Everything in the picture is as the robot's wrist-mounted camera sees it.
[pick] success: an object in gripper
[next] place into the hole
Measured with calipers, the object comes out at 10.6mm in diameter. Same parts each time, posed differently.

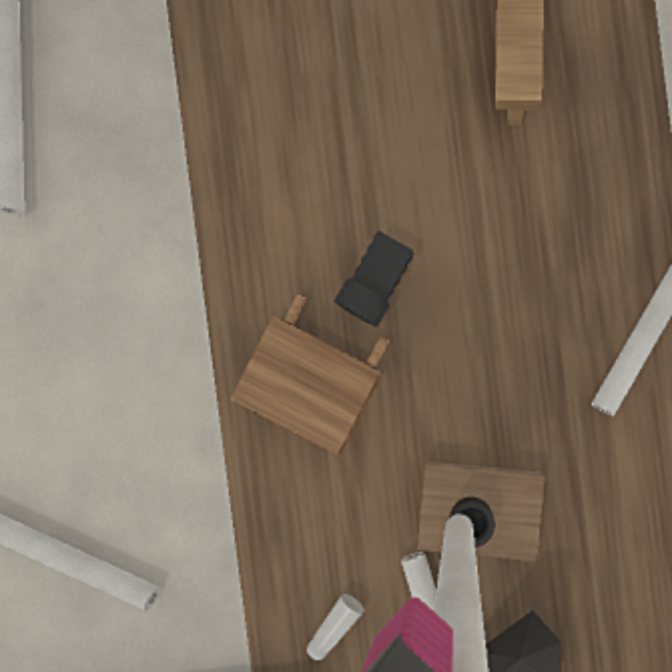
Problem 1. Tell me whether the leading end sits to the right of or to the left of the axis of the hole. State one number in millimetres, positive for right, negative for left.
-5.0
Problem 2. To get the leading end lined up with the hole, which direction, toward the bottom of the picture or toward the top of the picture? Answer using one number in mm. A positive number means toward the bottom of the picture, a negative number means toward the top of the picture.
-1.2
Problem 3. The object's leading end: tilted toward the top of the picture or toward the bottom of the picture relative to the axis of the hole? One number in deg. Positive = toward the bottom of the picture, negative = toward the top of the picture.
0
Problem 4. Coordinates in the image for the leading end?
(459, 528)
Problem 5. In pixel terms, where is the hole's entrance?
(471, 525)
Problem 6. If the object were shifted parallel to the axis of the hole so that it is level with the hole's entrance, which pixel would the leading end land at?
(459, 528)

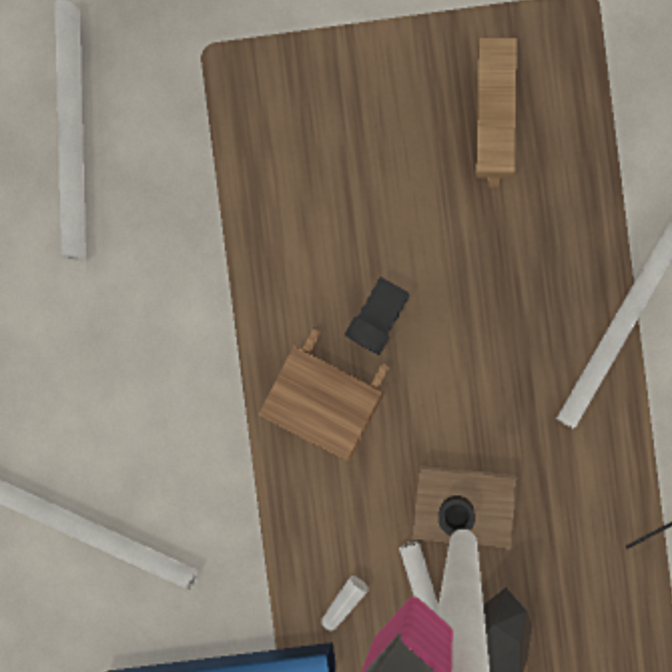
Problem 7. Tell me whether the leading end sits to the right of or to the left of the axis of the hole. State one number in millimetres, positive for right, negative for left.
3.0
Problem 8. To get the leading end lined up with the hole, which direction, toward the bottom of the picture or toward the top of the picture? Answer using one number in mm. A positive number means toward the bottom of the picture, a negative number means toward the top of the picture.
-0.2
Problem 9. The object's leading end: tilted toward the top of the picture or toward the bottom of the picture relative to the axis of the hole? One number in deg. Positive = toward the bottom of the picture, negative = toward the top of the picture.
3
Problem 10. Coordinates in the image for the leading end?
(463, 543)
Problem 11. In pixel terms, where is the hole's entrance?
(456, 518)
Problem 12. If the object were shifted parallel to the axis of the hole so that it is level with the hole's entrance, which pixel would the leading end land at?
(462, 518)

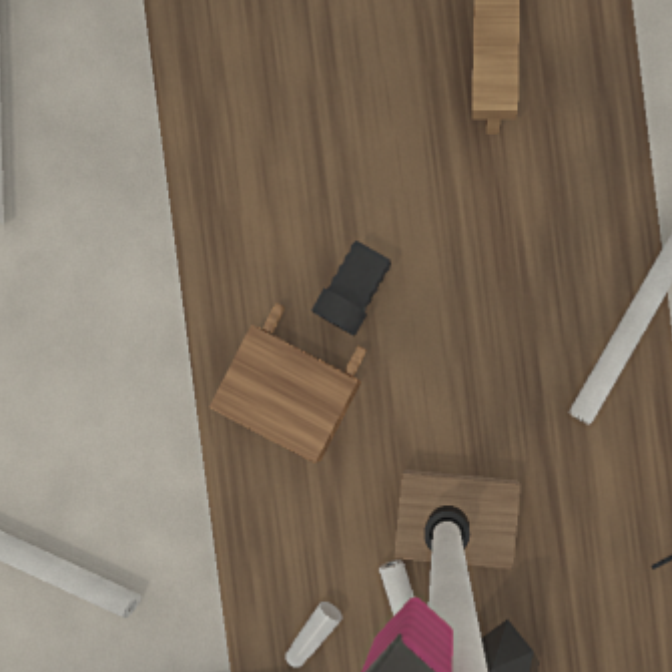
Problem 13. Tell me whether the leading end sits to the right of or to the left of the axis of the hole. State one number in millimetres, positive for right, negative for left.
0.0
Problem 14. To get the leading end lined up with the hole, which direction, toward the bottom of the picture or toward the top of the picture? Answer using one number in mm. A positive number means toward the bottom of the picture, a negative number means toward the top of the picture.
0.0
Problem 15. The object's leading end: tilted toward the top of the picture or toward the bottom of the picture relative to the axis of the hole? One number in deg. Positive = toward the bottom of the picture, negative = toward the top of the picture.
2
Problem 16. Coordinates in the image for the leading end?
(446, 535)
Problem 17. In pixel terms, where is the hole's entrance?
(446, 534)
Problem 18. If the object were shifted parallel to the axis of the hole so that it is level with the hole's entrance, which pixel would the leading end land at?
(446, 534)

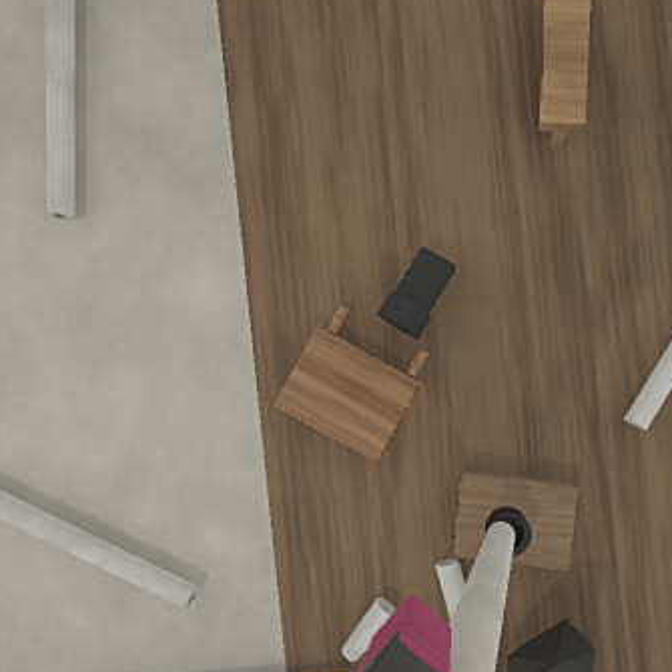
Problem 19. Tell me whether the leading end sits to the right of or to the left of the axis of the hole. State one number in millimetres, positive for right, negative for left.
-4.0
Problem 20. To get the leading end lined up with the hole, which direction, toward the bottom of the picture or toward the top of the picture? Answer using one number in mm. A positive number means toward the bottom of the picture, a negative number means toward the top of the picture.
1.4
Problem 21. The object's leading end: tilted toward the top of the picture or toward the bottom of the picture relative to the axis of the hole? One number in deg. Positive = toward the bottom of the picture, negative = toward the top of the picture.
1
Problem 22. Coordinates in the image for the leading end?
(500, 535)
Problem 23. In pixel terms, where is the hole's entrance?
(509, 534)
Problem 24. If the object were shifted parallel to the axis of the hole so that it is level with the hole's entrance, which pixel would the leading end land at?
(499, 531)

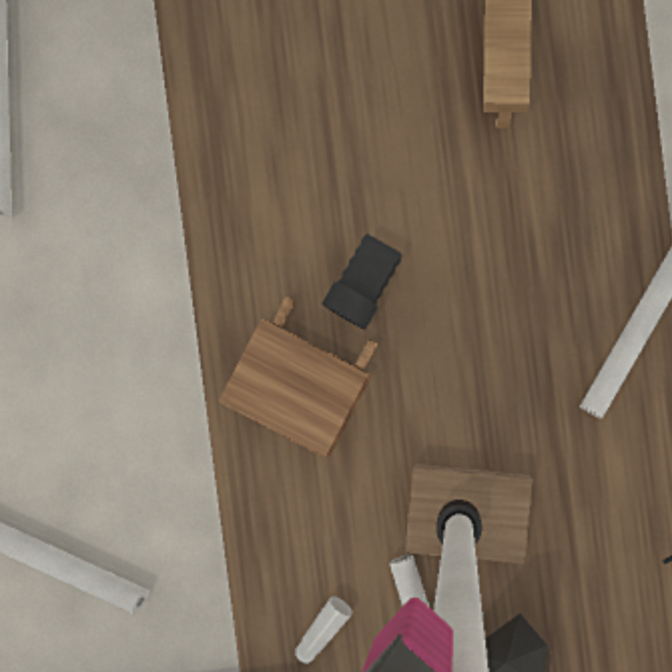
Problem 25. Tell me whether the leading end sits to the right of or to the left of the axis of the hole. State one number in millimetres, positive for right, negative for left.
0.0
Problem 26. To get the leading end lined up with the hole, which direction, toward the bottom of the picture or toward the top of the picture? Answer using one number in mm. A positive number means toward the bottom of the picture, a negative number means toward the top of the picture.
0.0
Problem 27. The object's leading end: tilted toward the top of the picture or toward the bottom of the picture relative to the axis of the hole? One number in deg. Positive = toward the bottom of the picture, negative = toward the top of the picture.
0
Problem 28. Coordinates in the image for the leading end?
(459, 528)
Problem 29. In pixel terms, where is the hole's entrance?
(459, 528)
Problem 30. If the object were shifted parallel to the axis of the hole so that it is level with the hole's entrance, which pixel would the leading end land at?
(459, 528)

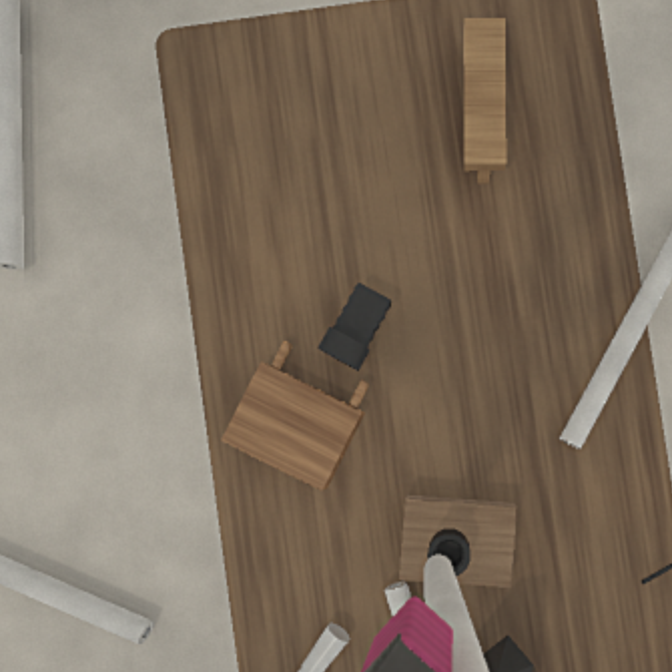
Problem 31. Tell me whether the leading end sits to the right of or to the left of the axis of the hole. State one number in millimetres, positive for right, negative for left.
-4.1
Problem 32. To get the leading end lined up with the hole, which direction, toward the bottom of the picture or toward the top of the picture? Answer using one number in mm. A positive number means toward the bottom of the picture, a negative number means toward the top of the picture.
-1.4
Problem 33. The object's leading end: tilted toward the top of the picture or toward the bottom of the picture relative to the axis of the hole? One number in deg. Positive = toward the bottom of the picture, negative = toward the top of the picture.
6
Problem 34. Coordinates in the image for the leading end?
(438, 568)
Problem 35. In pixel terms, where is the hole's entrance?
(449, 555)
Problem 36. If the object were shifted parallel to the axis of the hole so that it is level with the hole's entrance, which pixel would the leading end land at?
(439, 559)

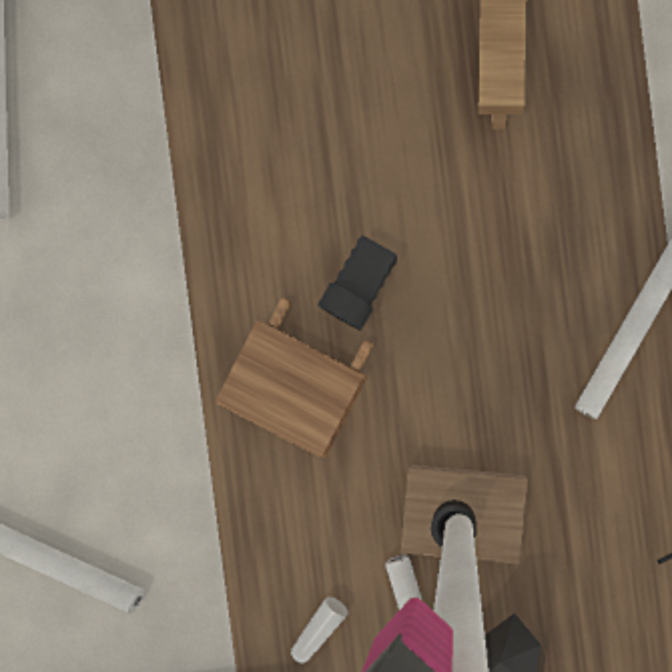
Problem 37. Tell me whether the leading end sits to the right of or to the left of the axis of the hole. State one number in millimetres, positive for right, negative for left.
2.1
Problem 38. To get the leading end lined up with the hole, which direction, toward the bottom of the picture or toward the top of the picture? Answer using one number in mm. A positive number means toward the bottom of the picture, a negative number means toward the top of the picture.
0.3
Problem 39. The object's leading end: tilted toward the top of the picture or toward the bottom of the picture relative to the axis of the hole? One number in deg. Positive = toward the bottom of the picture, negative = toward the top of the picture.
0
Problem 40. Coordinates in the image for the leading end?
(459, 528)
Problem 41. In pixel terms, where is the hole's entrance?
(453, 528)
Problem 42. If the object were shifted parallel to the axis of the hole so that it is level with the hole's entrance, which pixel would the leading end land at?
(459, 527)

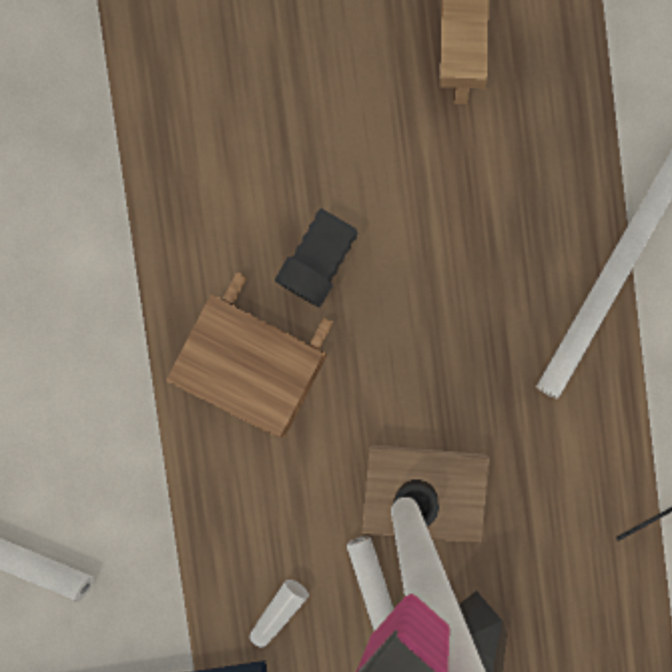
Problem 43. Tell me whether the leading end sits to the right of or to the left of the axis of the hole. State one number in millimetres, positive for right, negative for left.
-4.1
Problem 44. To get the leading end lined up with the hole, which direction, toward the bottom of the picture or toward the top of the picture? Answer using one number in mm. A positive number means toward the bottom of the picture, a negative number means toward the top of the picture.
-1.1
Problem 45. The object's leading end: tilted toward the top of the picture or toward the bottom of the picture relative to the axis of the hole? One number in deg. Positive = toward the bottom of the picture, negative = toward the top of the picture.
-2
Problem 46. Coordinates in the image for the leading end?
(405, 510)
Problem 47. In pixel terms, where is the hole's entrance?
(415, 507)
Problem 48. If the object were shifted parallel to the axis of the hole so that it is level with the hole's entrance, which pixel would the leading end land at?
(405, 510)
